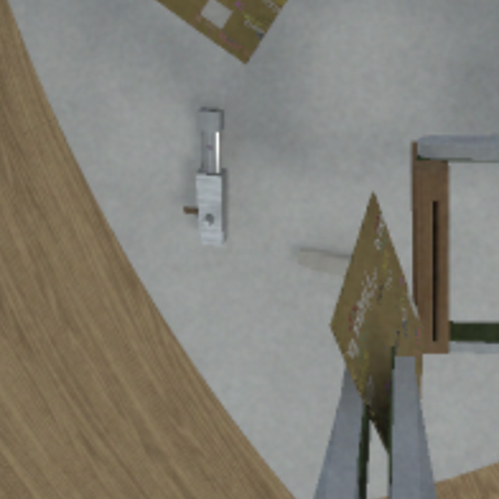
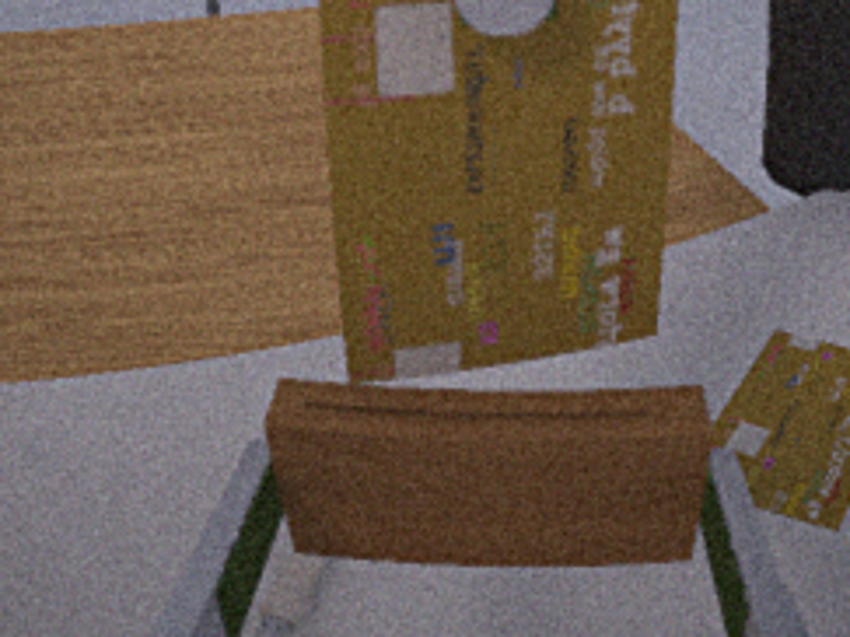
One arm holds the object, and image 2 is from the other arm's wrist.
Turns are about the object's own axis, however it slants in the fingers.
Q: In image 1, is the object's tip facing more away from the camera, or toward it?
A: away

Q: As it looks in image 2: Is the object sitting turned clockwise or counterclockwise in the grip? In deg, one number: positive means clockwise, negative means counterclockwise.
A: -17
